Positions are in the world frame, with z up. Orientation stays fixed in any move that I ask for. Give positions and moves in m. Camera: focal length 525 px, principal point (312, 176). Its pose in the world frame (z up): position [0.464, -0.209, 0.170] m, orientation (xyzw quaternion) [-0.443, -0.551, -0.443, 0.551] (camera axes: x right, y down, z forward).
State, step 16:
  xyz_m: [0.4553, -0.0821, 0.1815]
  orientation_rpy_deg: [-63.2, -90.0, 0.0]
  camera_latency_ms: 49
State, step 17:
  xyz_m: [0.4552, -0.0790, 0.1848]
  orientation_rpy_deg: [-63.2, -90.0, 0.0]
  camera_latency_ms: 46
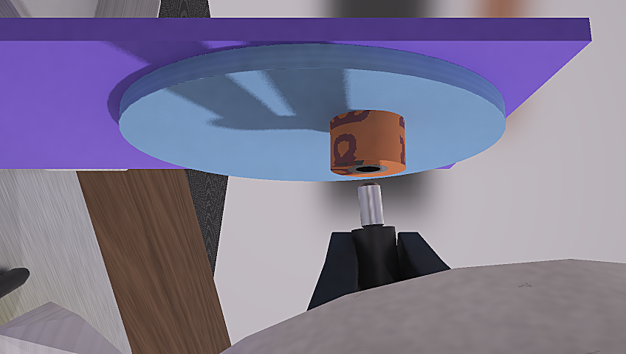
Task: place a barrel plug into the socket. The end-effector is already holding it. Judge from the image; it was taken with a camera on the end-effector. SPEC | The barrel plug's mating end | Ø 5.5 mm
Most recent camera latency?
46 ms

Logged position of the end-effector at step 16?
[0.4553, -0.0821, 0.1815]

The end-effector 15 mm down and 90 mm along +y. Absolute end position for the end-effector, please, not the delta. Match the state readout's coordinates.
[0.4552, 0.0110, 0.1698]
